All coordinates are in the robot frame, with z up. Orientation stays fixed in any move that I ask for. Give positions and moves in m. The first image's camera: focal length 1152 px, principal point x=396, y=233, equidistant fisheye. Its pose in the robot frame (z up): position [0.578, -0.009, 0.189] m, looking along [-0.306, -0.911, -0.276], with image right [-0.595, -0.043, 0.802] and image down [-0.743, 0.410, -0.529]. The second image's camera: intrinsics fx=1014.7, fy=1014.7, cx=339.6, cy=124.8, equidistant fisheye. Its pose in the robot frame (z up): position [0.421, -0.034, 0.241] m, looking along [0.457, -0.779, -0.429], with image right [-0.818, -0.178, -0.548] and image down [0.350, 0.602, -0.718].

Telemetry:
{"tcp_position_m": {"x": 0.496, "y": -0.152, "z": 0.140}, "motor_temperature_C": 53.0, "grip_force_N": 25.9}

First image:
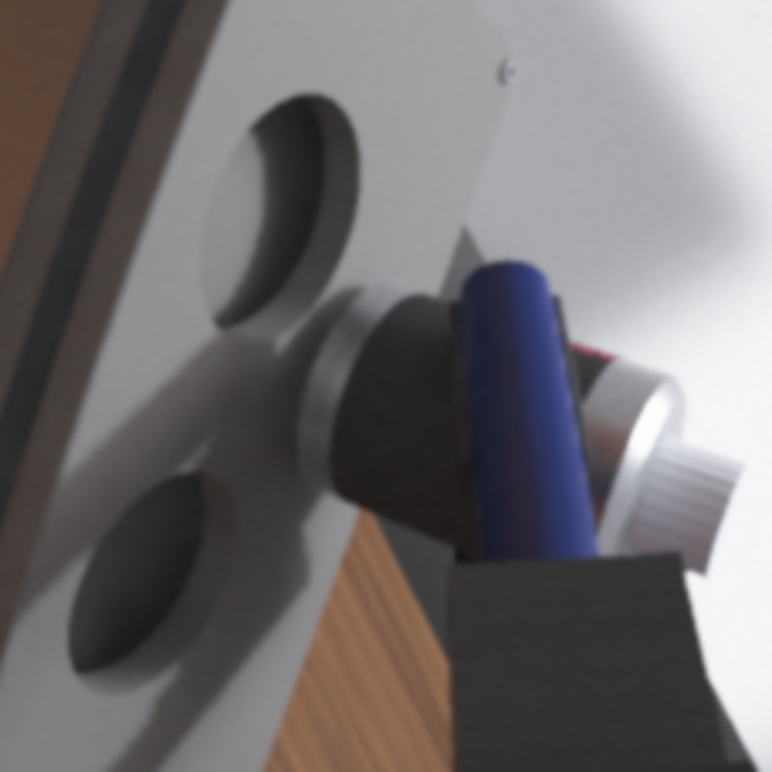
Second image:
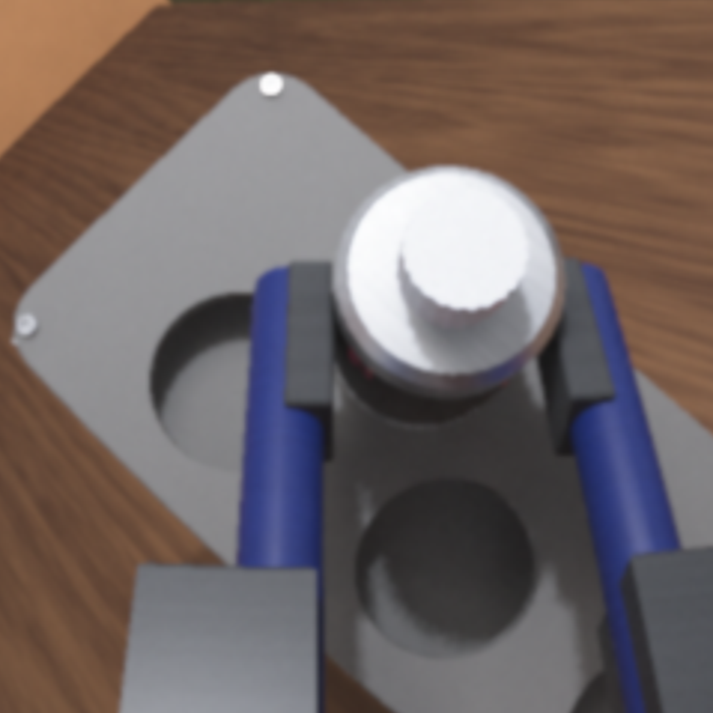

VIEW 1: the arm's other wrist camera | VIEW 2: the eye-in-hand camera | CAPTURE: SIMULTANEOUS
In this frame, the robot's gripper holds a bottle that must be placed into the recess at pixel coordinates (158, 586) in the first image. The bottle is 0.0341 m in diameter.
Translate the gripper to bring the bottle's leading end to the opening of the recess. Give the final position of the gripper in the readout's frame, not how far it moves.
{"x": 0.500, "y": -0.117, "z": 0.113}

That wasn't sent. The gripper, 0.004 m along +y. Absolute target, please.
{"x": 0.496, "y": -0.148, "z": 0.140}
